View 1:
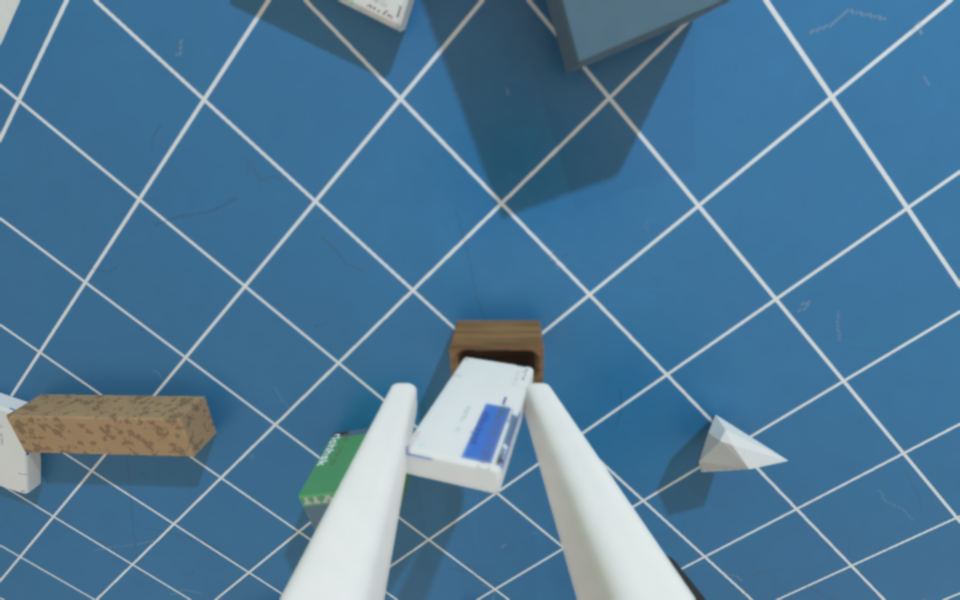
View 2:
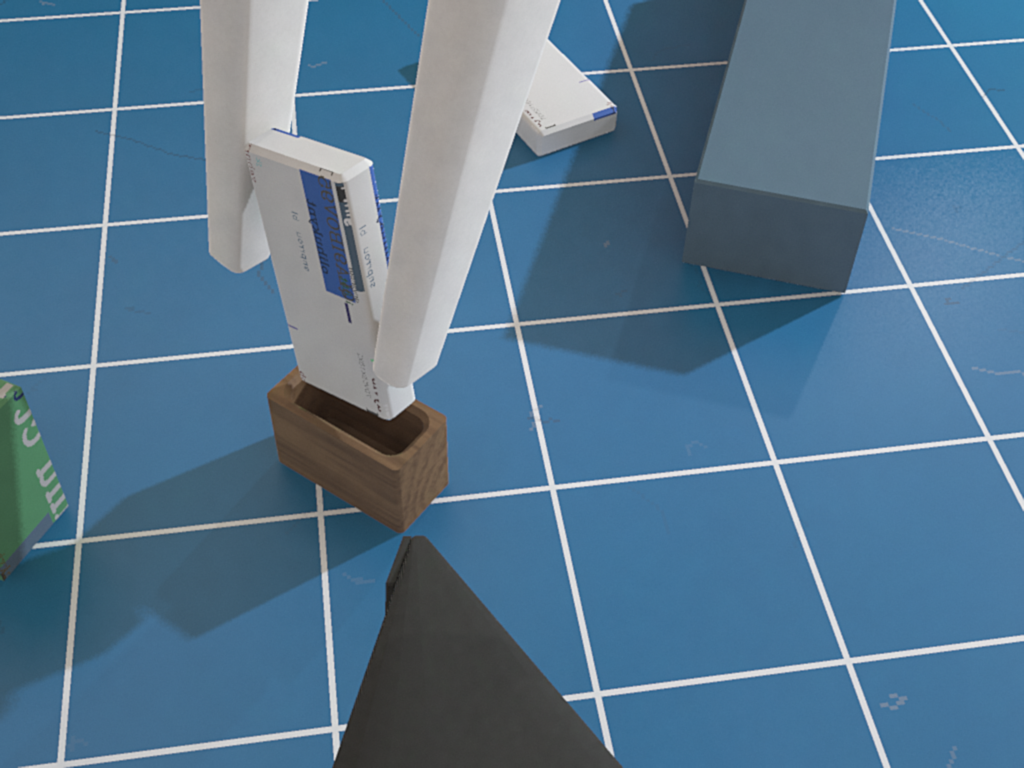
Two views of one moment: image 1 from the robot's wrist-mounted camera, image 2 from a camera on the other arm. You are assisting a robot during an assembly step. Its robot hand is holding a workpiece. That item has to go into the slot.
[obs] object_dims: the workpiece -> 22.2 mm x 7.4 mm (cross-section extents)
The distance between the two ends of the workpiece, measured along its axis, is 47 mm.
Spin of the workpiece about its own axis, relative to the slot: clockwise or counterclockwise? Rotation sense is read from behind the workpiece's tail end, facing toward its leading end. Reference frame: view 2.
Clockwise
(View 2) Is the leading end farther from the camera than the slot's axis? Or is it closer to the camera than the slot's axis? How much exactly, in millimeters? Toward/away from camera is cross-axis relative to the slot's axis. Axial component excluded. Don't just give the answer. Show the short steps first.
View 2: leading end at (357, 391), slot at (356, 406)
View 1: leading end at (497, 371), slot at (496, 366)
Let g be the gap along the axis, d the offset away from view 2's camera, and s the offset to the right in view 2
s ≈ 0.6 mm
In view 2 it looks 2.5 mm out along the axis: 0.66 g + 0.75 d = 2.5
In view 1 it looks 1.7 mm out along the axis: 0.52 g - 0.57 d - 0.64 s = 1.7
Solving: g = 3.9 mm, d = -0.1 mm
Answer: 0.1 mm closer
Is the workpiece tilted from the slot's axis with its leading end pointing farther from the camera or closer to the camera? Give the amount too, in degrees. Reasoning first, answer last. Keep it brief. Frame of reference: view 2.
Leading end at (357, 391)
30 mm back along its center line: (326, 246)
If it were straight, that would be at (344, 265)
The difference has a component of 23.2 px farther from the camera
At about 4.26 px/mm, that's 23.2 / 4.26 = 5.4 mm
Its tail end leans asin(5.4 / 30) = 10° that way, so its leading end points closer to the camera
Answer: 10 degrees closer
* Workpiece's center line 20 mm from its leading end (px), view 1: (481, 405)
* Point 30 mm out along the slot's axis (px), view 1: (492, 426)
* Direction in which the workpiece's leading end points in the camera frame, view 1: [0.26, -0.31, 0.92]
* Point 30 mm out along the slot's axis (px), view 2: (342, 283)
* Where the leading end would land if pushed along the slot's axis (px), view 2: (359, 406)
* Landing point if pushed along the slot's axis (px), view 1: (498, 365)
